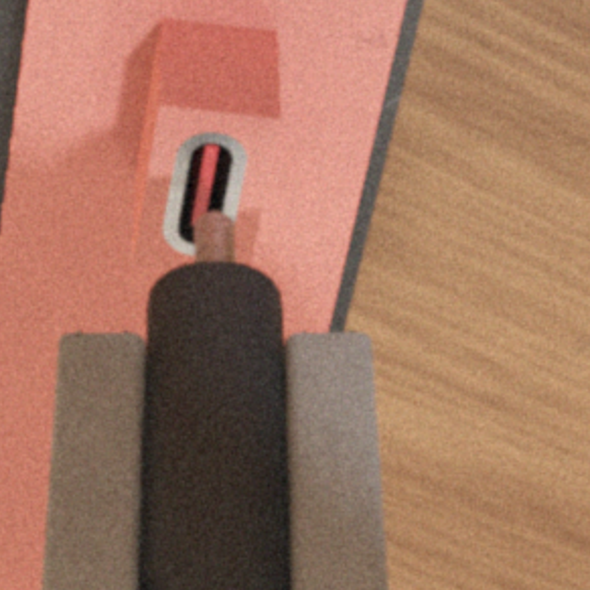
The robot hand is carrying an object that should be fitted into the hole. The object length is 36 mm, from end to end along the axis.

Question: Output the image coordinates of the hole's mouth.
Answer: (204, 194)
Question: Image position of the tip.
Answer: (214, 260)
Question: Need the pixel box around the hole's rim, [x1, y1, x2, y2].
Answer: [176, 142, 233, 244]
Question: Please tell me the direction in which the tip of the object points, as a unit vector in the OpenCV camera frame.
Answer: [0.00, -0.62, 0.78]
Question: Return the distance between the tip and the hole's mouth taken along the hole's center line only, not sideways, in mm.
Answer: 6.2 mm
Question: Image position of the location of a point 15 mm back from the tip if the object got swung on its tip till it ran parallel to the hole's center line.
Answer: (214, 434)
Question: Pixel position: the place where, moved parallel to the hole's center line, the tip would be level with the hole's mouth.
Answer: (214, 195)
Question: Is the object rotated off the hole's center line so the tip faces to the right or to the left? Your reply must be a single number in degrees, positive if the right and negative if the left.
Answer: 0
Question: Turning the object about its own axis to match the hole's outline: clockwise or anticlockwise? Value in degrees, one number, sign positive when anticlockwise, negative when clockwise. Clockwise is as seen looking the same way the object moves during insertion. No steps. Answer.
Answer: -8
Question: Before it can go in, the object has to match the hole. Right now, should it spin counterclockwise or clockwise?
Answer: clockwise
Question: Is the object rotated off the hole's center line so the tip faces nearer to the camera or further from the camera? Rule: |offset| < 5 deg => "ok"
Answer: ok
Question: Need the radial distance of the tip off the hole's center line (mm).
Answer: 0.7 mm
